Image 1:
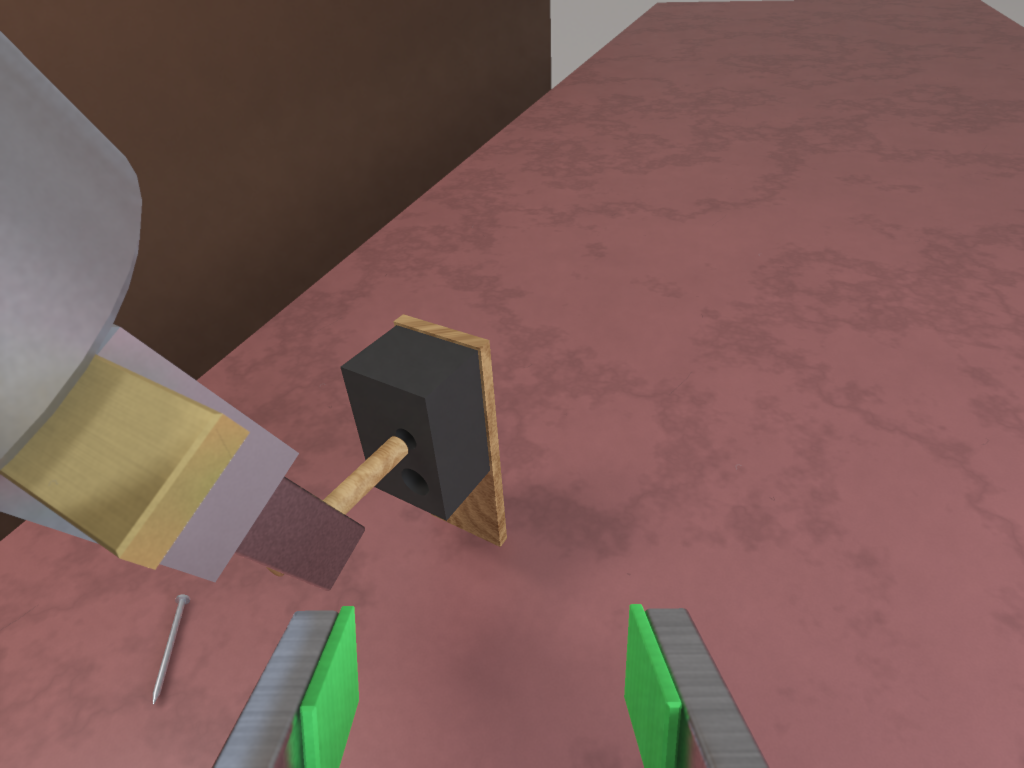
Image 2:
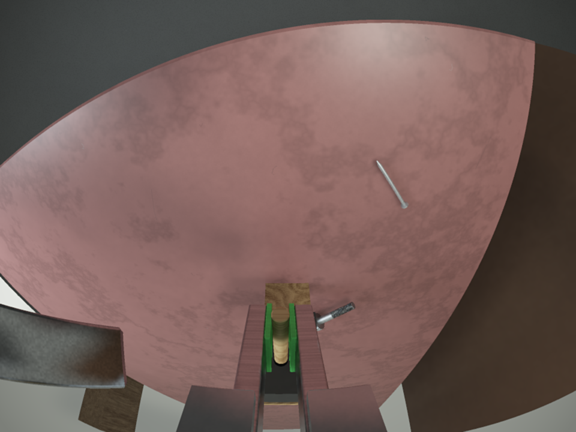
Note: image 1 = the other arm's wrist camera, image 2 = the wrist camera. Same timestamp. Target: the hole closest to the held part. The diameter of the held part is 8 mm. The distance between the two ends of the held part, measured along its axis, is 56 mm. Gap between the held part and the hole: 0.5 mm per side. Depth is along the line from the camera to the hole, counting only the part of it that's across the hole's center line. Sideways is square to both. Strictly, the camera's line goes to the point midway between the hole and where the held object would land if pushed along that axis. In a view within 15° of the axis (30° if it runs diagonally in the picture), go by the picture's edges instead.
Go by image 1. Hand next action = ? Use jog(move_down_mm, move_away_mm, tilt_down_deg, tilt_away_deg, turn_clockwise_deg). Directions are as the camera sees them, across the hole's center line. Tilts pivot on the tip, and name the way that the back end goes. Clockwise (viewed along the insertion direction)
jog(0.0, -0.2, 0, 0, 0)
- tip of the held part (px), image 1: x=399, y=445
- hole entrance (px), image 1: x=406, y=439
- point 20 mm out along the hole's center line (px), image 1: x=366, y=476
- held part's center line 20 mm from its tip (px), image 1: x=359, y=483
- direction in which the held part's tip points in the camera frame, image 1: [0.52, -0.54, 0.66]
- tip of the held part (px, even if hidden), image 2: x=281, y=358
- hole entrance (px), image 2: x=280, y=360
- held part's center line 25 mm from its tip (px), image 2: x=280, y=342
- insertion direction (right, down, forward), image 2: [-0.02, 0.78, 0.62]
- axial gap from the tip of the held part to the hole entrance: 3.3 mm
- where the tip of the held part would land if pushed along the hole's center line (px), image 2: x=281, y=359
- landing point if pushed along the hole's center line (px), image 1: x=405, y=439
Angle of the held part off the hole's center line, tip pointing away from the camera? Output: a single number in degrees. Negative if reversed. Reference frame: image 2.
0
